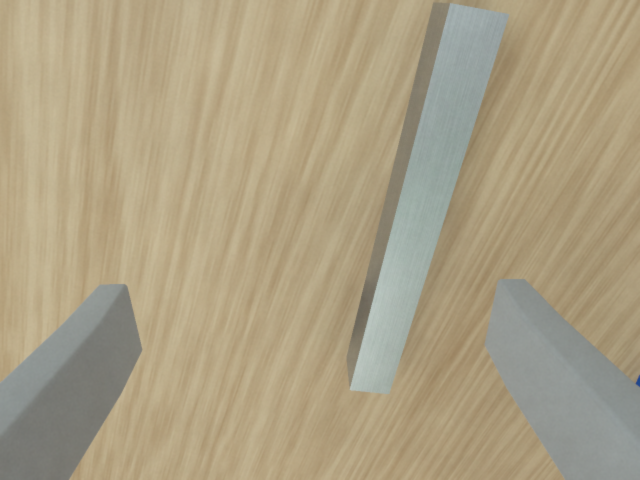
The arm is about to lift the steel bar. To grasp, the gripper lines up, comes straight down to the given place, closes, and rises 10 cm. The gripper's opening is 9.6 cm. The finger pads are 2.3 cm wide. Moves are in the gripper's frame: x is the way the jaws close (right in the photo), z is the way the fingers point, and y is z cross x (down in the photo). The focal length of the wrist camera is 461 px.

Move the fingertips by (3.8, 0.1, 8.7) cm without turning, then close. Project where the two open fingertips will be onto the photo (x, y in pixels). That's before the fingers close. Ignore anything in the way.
(289, 197) and (507, 194)

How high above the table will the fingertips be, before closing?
1.0 cm

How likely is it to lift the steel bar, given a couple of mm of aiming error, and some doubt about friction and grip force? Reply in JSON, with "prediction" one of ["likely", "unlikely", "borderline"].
{"prediction": "likely"}

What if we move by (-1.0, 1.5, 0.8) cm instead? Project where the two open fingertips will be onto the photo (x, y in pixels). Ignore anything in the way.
(121, 343) and (442, 338)

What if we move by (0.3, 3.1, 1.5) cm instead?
(178, 366) and (467, 361)

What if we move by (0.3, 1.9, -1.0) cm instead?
(146, 401) and (501, 395)

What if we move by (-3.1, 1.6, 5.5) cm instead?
(111, 265) and (357, 262)

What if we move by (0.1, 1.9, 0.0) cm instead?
(151, 372) and (483, 367)

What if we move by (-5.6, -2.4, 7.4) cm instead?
(41, 153) and (290, 150)

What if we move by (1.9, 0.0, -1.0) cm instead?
(198, 342) and (579, 336)
